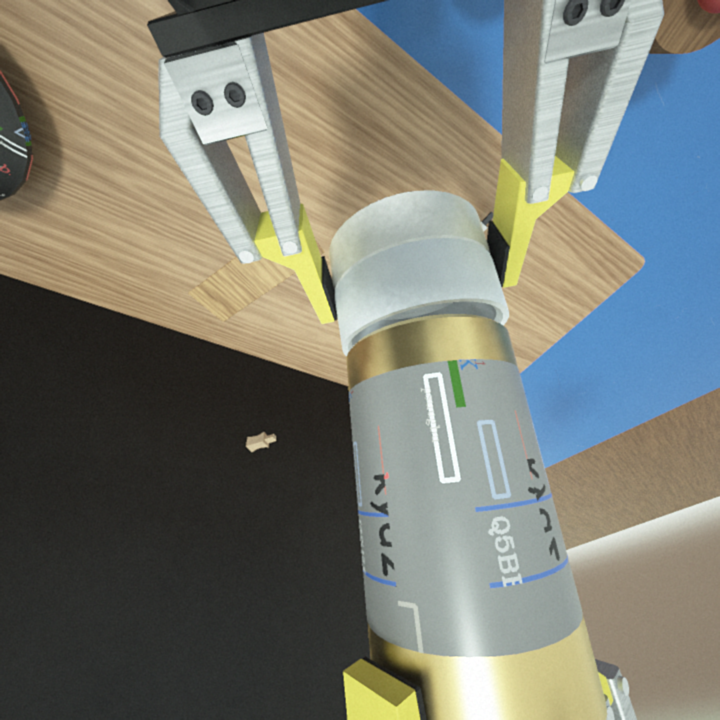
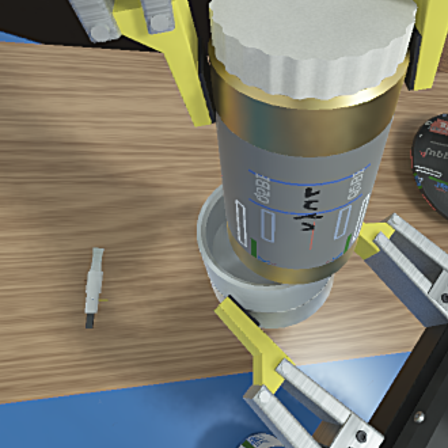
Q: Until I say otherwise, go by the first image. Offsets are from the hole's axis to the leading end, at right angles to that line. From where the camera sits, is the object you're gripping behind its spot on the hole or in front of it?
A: In front
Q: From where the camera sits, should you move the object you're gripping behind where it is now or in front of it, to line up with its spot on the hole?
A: Behind
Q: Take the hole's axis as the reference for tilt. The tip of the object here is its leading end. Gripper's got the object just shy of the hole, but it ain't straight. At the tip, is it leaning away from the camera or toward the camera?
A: Away
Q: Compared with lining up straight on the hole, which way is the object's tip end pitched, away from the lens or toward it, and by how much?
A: Away from the lens, 2.8°
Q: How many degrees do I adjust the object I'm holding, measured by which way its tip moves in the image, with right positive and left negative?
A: -3.0°
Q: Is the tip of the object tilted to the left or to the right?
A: The tip is tilted to the right.
